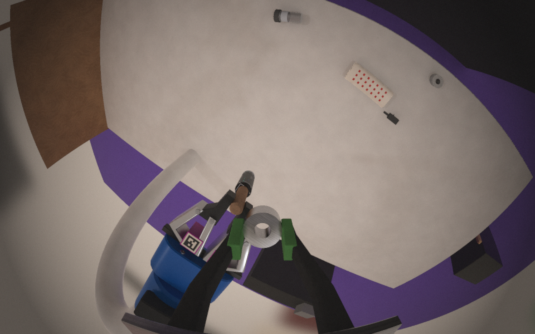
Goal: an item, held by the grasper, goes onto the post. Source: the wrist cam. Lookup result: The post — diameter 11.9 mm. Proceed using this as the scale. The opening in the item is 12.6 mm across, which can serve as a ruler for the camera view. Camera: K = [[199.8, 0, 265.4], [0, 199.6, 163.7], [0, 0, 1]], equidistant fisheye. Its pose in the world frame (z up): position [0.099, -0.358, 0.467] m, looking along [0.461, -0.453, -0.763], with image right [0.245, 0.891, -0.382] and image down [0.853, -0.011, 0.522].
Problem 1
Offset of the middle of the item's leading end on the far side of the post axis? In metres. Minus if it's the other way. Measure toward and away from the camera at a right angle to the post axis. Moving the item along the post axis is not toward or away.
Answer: +0.0026
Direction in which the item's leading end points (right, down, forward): [0.00, -0.09, 1.00]
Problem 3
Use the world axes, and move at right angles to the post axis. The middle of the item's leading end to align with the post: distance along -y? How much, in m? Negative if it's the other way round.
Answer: +0.0200
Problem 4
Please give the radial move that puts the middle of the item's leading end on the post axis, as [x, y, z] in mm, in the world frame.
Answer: [-12.4, -20.0, 5.9]
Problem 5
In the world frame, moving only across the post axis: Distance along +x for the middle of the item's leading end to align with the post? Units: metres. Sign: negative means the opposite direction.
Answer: -0.0124
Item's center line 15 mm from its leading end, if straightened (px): (262, 230)
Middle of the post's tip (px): (235, 209)
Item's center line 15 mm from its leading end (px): (262, 229)
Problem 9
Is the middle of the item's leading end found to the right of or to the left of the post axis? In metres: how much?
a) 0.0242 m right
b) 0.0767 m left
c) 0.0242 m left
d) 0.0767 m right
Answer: a
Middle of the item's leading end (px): (262, 221)
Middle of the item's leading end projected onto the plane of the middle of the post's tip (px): (262, 217)
